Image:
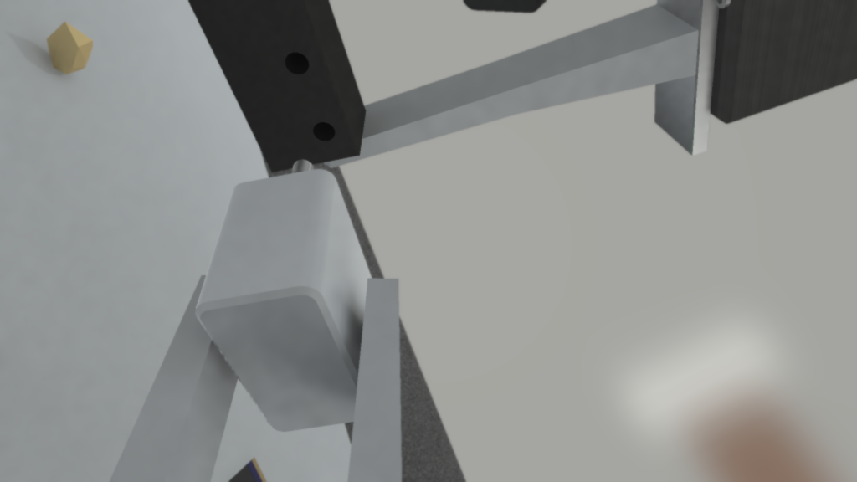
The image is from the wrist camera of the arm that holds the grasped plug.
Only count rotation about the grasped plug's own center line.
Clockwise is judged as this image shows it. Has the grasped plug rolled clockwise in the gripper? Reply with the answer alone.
No
